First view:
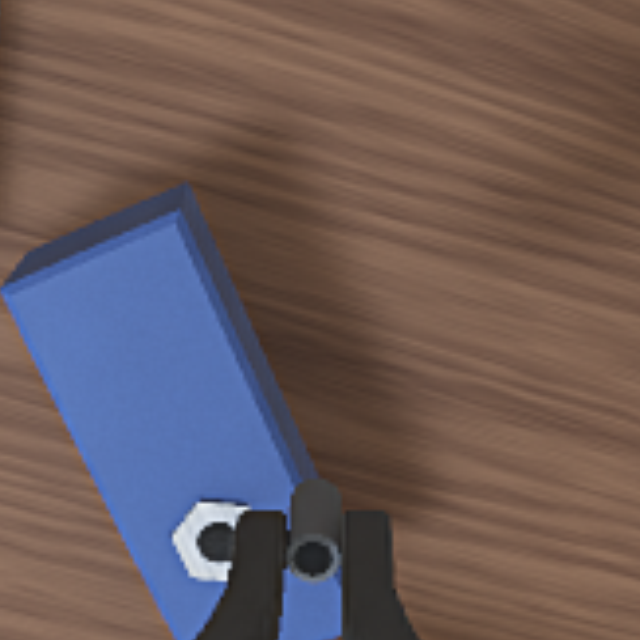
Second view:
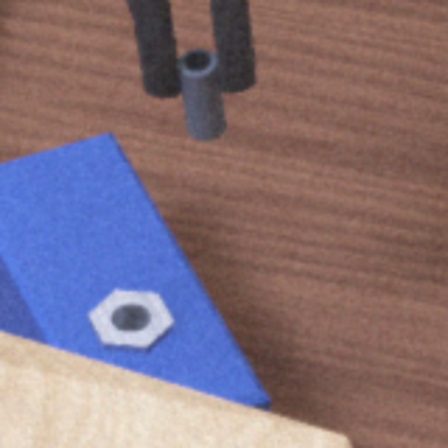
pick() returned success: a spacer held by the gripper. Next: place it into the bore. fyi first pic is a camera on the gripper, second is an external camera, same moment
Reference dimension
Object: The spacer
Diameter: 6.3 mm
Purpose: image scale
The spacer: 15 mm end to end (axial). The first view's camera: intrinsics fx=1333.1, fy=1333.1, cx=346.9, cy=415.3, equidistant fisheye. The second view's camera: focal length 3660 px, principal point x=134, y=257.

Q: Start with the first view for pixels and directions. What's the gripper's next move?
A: Swing the spacer's rear end 4 deg to the right and 4 deg toward the viewer, pivoting on its tip. Shift the spacer 13.1 mm to the left and 16.4 mm away from the viewer. Then slide it straight in.

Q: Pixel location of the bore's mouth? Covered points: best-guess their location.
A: x=219, y=542

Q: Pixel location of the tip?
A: x=316, y=501

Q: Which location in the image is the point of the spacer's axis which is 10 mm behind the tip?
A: x=314, y=540

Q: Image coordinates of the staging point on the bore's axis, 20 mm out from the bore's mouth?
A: x=217, y=604

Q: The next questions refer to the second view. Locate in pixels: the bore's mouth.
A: x=131, y=317

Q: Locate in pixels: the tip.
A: x=206, y=126

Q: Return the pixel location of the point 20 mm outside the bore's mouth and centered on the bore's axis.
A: x=126, y=227

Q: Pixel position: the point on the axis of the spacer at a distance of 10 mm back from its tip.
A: x=200, y=82

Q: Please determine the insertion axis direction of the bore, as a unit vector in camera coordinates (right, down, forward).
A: [0.04, 0.72, 0.69]

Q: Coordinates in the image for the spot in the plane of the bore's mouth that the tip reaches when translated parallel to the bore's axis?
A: x=210, y=244

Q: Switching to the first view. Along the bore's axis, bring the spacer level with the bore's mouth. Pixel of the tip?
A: x=306, y=431

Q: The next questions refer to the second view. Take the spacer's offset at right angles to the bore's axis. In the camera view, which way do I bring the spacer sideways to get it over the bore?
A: To the left
